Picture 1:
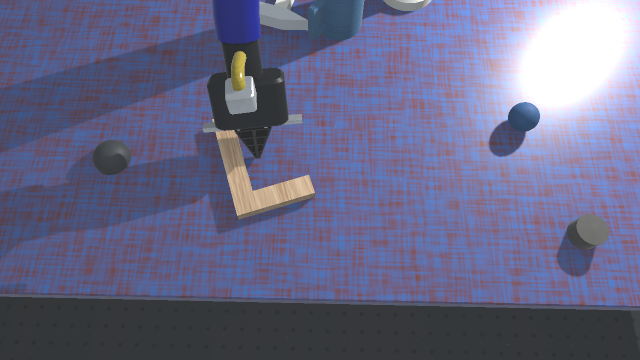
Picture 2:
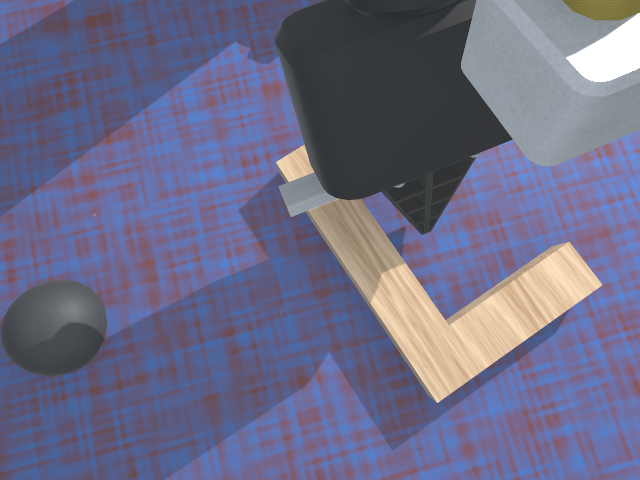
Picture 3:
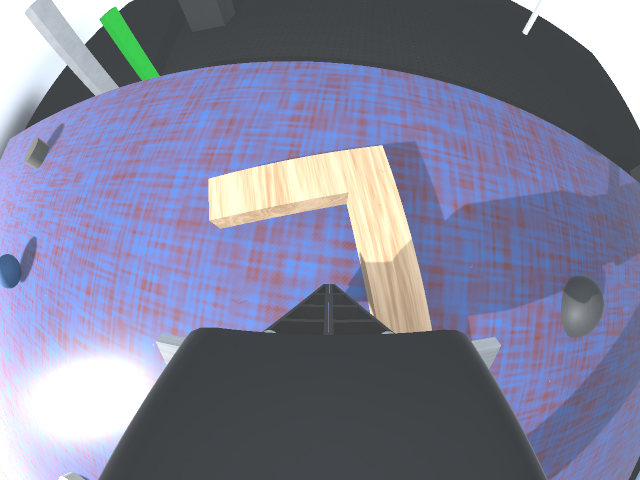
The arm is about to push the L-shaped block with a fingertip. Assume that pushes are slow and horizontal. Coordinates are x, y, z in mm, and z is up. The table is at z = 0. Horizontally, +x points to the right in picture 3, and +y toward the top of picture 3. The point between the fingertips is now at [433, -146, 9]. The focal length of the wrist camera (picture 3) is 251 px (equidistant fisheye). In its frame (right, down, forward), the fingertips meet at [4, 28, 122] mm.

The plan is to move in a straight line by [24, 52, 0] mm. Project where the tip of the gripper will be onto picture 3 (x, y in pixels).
[372, 198]

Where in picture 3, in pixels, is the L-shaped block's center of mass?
[349, 244]

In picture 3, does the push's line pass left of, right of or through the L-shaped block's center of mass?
Through it

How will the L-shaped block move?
It slides along with almost no turn.
